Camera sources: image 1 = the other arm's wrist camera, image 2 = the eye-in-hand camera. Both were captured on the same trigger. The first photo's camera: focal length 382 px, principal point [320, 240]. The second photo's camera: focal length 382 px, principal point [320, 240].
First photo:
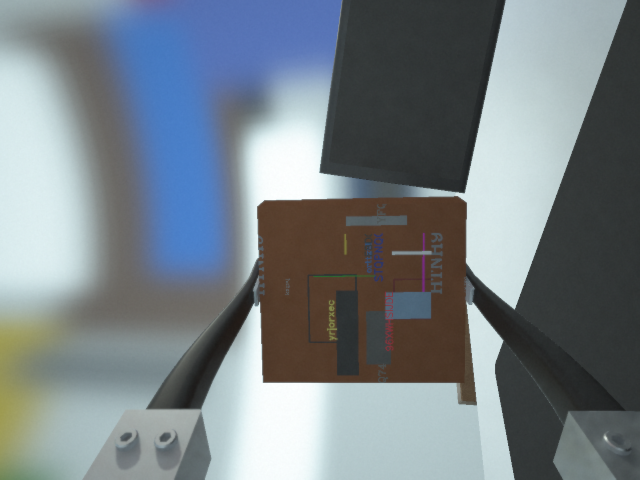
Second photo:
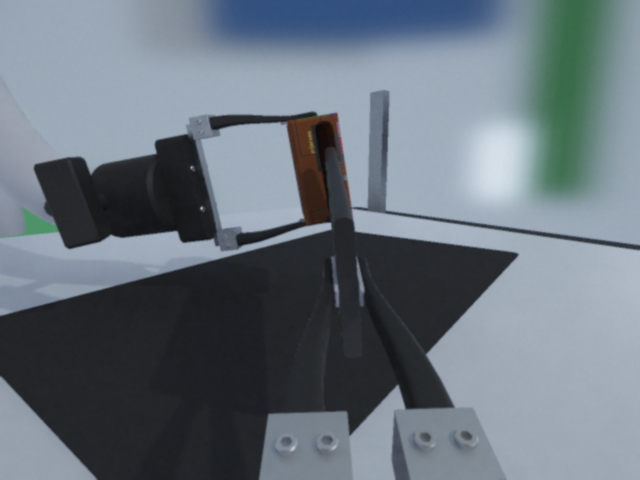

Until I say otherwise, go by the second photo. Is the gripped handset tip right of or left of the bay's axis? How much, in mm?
Right, 1.4 mm

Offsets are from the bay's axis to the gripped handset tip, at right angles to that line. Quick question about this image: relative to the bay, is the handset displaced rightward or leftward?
It's displaced rightward.
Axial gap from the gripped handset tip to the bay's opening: 6.6 mm
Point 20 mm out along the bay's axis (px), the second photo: [334, 170]

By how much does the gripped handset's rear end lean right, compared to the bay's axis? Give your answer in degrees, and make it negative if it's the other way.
-5

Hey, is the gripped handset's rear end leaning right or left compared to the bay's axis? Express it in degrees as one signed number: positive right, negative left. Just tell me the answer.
-5
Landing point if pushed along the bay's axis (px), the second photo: [332, 189]

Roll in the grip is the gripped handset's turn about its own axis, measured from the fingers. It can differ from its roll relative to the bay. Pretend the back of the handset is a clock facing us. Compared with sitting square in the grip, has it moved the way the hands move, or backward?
It has moved backward, 3°.

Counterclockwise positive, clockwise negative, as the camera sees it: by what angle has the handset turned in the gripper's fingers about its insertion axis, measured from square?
3°
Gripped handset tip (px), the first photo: [390, 182]
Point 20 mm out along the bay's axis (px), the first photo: [354, 151]
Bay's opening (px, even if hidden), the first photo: [355, 199]
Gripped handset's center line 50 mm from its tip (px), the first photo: [412, 55]

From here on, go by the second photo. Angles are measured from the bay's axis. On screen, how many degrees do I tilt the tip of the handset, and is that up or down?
10°, down

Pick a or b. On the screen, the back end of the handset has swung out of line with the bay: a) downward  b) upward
a

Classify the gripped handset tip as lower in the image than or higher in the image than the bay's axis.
Lower
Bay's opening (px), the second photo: [330, 168]
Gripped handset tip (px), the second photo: [333, 190]
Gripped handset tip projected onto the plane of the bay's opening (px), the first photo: [390, 198]

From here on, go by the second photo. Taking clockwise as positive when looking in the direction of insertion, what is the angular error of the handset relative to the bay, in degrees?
4°

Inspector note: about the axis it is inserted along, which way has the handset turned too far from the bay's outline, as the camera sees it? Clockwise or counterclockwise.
clockwise
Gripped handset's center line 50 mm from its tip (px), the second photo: [336, 213]
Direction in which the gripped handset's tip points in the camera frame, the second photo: [-0.01, -0.40, 0.92]
